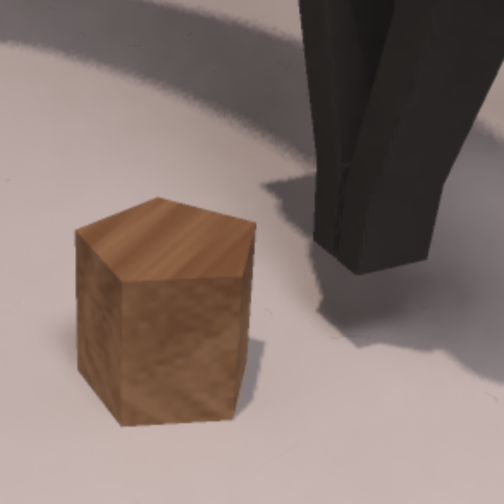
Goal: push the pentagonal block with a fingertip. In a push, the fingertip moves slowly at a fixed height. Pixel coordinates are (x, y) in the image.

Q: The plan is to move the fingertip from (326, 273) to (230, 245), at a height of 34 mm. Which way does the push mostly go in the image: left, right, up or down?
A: left

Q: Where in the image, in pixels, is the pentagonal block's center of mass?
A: (168, 312)

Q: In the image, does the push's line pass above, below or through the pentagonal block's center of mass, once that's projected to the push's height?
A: Above it

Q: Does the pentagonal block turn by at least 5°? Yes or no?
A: Yes
